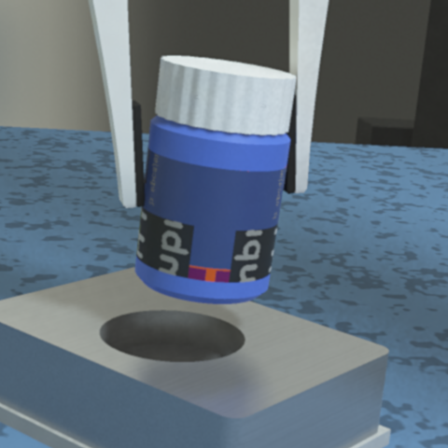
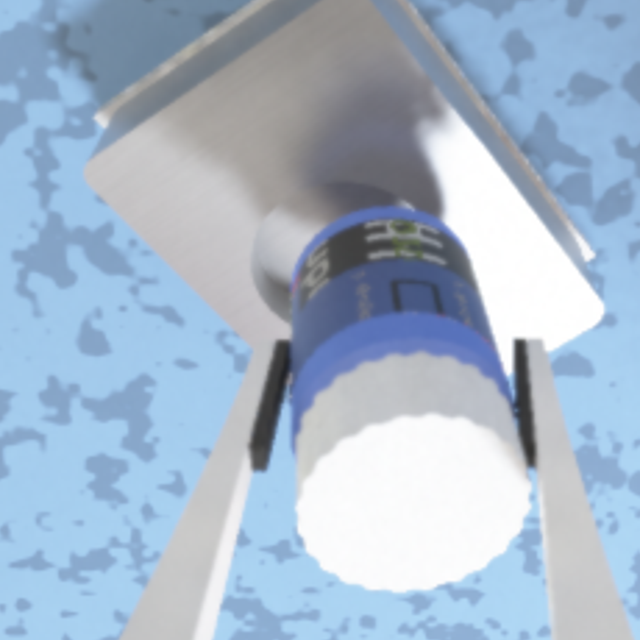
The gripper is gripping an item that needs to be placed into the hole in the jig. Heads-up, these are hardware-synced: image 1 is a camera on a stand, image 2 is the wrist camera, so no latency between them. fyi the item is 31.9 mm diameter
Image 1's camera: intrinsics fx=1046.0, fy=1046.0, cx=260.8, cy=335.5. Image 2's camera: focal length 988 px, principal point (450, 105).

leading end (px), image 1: (200, 285)
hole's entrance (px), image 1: (172, 334)
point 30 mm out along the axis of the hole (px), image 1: (179, 210)
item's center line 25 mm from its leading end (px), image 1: (214, 181)
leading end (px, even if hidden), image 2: (383, 279)
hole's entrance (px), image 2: (344, 263)
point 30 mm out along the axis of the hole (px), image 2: (341, 370)
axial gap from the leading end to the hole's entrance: 11.0 mm
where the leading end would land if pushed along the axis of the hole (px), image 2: (382, 245)
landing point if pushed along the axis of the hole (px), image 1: (198, 328)

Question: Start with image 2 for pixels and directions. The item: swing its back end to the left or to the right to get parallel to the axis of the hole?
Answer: left

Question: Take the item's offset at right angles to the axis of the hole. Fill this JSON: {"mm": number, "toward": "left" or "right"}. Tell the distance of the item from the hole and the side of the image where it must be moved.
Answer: {"mm": 7.0, "toward": "left"}

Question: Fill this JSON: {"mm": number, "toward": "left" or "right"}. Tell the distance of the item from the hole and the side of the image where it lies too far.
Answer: {"mm": 7.0, "toward": "right"}

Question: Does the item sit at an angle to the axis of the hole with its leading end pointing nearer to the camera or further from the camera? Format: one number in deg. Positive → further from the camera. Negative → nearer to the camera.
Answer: 0.2

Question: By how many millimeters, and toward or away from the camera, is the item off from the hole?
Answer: 3.8 mm toward the camera.

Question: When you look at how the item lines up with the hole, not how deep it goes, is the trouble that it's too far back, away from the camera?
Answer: No
